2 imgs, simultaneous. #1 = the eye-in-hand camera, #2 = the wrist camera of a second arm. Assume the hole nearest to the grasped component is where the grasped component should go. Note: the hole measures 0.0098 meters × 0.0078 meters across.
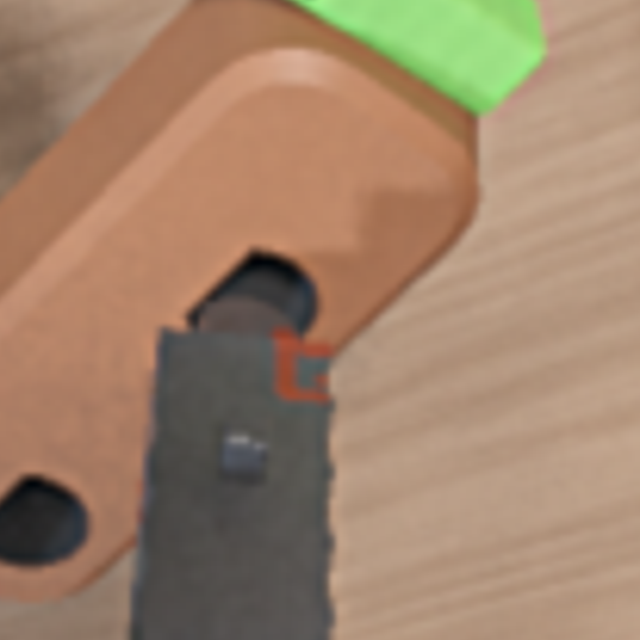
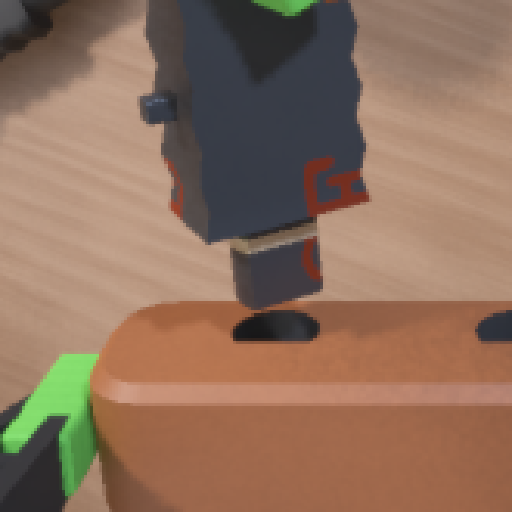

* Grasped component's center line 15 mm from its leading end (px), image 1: (230, 489)
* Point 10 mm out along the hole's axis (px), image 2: (270, 249)
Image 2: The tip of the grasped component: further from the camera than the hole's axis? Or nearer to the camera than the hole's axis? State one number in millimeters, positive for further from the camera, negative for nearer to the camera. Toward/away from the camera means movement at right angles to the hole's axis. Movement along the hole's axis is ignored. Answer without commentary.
-0.5
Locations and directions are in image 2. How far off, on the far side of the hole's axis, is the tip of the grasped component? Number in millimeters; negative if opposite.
-0.5
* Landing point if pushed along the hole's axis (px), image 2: (282, 332)
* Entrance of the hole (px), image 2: (276, 330)
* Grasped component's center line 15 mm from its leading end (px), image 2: (265, 165)
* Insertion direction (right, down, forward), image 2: [0.00, 0.92, 0.40]
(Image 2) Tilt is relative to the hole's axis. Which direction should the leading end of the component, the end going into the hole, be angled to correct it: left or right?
left
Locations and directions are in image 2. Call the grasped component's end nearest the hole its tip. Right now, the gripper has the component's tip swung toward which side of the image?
Right
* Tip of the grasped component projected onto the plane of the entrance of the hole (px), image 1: (239, 306)
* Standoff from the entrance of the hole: 5.0 mm
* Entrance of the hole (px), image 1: (250, 302)
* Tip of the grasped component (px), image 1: (236, 350)
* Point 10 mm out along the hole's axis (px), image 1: (244, 392)
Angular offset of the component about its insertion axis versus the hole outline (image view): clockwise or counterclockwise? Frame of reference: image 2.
counterclockwise
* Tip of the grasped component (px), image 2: (279, 292)
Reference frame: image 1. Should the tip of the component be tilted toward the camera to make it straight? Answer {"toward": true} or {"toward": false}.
{"toward": true}
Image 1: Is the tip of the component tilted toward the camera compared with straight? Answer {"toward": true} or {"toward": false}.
{"toward": false}
